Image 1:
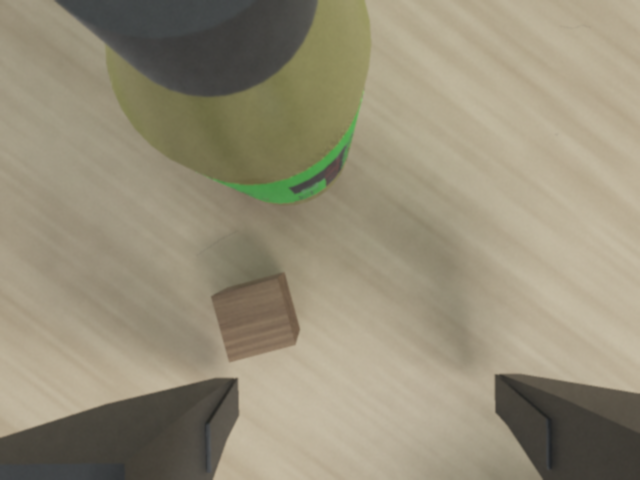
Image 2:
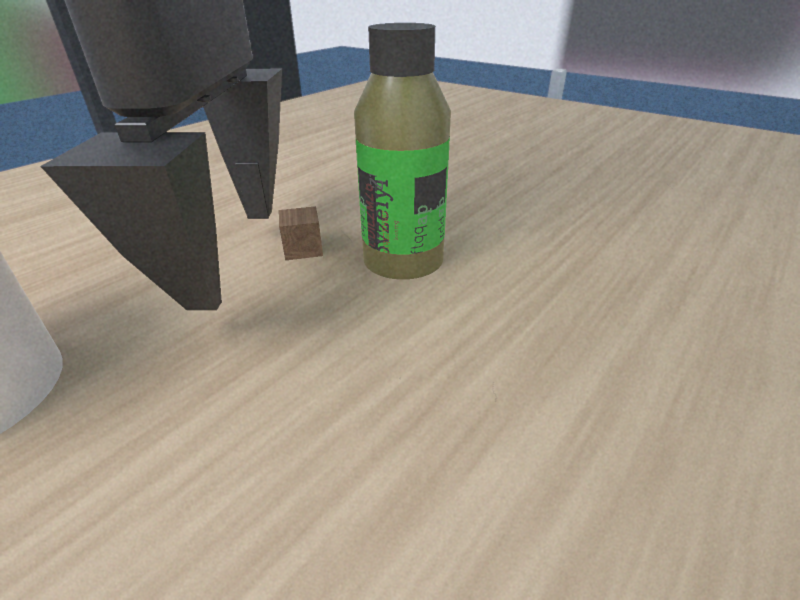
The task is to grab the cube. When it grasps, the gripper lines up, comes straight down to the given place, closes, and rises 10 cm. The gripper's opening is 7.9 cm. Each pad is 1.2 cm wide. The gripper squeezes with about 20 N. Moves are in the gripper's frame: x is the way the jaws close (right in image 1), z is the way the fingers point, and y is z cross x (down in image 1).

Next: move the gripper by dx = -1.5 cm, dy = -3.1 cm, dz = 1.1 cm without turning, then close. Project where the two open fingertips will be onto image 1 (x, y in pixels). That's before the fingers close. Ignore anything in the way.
[199, 293] and [435, 289]

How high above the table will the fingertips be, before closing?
0.5 cm

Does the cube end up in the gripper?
Yes.

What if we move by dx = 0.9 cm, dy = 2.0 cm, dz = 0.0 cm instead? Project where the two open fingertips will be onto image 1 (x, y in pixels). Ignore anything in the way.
[270, 460] and [525, 458]

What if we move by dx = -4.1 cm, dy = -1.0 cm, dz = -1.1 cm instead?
[88, 376] and [361, 372]
